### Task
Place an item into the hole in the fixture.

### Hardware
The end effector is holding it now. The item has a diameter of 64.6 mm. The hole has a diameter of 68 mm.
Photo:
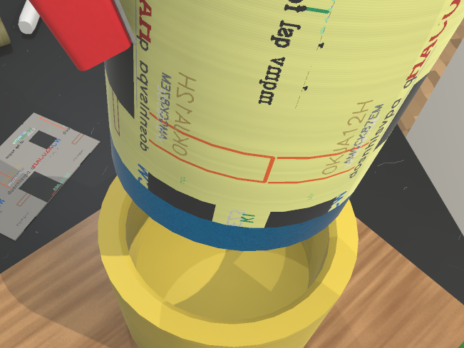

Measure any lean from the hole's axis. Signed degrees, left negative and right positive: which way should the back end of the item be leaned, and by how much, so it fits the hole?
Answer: -5°

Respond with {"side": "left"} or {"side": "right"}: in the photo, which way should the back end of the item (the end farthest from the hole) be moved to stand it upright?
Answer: {"side": "left"}

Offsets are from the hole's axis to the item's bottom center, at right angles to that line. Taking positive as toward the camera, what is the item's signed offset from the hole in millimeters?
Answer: -1.0 mm

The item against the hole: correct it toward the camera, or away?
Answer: toward the camera

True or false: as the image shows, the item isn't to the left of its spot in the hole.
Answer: False

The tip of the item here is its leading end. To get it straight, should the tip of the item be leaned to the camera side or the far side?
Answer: Lean it 4° to the far side.
